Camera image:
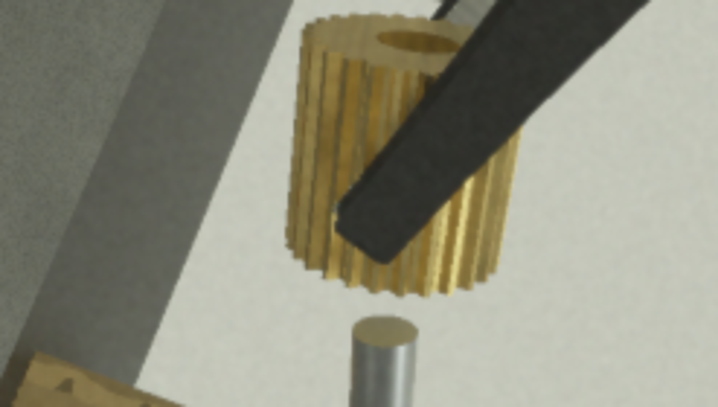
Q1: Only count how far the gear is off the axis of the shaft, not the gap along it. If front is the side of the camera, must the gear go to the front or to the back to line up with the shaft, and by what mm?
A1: To the front, 4.2 mm.
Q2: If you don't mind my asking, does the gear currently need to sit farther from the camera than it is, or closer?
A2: closer
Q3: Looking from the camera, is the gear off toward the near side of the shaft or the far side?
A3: Far side
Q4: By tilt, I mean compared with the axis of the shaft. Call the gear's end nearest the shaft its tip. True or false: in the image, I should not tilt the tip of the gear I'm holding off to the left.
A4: True
